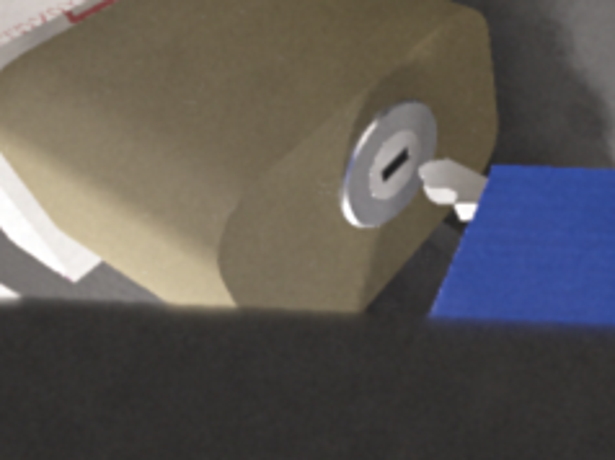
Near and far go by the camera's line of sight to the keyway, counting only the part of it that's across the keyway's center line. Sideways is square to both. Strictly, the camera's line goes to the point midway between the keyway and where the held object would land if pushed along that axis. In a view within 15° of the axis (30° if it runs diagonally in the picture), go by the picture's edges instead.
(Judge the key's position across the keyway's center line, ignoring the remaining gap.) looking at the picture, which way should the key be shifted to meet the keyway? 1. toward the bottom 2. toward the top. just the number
1

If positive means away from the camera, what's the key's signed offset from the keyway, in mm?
-3.2 mm

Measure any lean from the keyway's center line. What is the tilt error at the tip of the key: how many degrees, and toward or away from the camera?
27.8° away from the camera

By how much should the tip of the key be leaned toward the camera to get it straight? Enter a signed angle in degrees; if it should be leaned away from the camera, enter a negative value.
27.8°

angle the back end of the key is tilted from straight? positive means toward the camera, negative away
+27.8°
